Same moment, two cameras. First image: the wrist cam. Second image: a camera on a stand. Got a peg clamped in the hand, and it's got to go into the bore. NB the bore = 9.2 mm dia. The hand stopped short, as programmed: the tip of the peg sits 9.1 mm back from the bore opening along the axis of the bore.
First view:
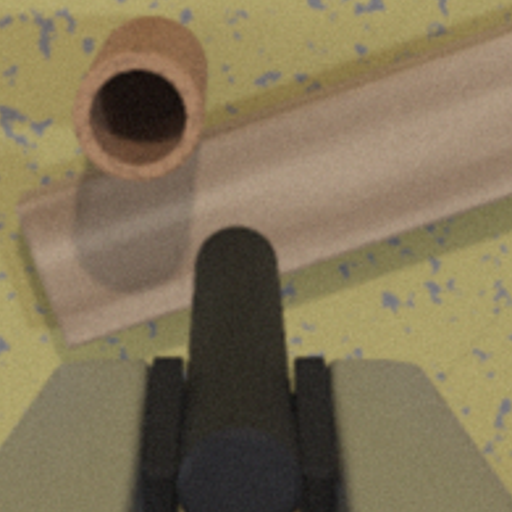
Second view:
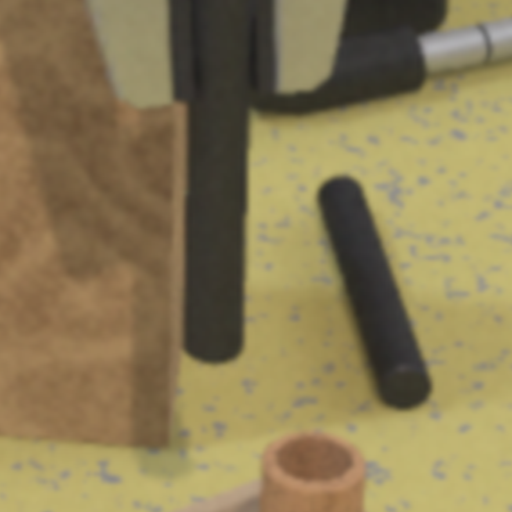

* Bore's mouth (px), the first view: (138, 117)
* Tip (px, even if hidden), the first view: (236, 265)
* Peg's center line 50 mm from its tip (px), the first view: (239, 473)
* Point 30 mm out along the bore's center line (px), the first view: (117, 184)
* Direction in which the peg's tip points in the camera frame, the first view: [-0.01, -0.15, 0.99]
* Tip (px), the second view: (213, 349)
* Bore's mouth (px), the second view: (313, 459)
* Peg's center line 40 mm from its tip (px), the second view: (219, 56)
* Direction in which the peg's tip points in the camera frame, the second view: [0.03, 0.92, 0.39]
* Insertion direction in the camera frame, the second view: [0.03, 0.92, 0.39]
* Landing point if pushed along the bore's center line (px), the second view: (211, 413)
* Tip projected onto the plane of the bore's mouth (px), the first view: (236, 241)
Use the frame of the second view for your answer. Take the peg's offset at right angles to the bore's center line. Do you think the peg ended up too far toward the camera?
No
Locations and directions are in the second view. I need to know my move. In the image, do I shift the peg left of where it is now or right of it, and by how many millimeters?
Right of it, 12.3 mm
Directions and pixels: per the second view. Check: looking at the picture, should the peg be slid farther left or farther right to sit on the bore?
Farther right
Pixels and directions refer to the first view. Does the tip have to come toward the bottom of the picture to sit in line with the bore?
No
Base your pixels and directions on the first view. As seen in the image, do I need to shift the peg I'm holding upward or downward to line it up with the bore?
upward
